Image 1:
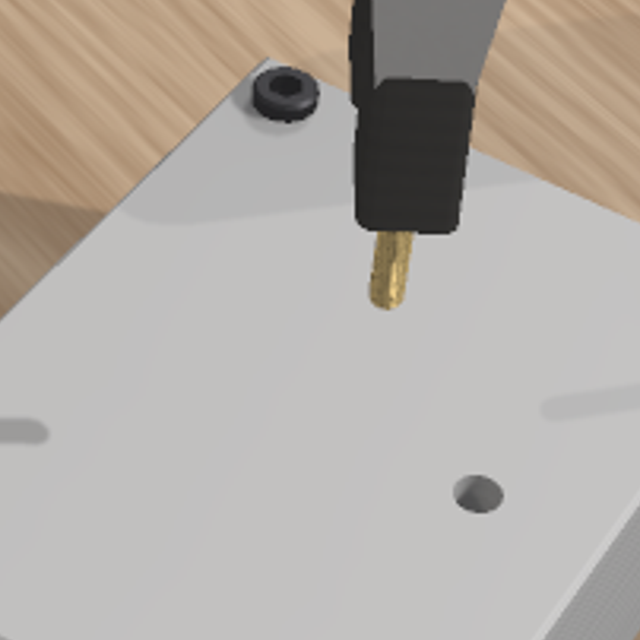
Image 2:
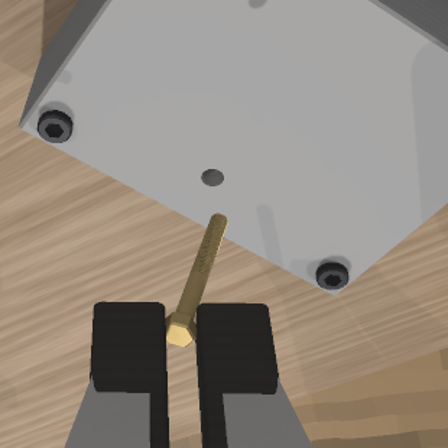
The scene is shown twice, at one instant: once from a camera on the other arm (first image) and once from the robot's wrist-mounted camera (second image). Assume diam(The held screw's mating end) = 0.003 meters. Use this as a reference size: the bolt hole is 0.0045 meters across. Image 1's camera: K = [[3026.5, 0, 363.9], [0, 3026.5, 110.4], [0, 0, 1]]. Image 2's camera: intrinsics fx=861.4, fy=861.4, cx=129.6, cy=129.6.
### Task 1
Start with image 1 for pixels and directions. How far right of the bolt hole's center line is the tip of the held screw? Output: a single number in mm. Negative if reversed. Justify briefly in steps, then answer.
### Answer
Tip at (386, 295), bolt hole at (478, 494)
Gap along the axis ≈ 22.7 mm
Pushed straight in, it lands at (362, 481)
Its miss has a component of 115.9 px left
Scale that way ≈ 11.44 px/mm
Offset = 115.9 / 11.44 = 10.1 mm
Answer: -10.1
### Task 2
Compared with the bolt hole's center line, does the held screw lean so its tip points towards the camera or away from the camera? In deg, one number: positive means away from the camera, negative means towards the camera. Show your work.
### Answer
If it were straight, the held screw would be seen about 46° from end-on
It's seen about 33° from end-on
Its rear end leans 46 - 33 = 13° towards the camera, so its tip points away from the camera
Answer: 13
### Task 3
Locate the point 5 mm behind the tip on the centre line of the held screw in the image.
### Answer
(391, 262)
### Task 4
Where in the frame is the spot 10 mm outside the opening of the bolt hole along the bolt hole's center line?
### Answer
(490, 415)
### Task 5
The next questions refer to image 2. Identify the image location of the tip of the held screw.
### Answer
(219, 219)
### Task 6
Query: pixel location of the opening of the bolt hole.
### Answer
(212, 177)
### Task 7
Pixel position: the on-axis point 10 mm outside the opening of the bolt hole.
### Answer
(211, 212)
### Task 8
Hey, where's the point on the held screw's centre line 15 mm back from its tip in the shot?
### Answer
(196, 282)
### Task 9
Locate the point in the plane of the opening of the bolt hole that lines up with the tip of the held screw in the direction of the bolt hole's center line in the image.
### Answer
(220, 136)
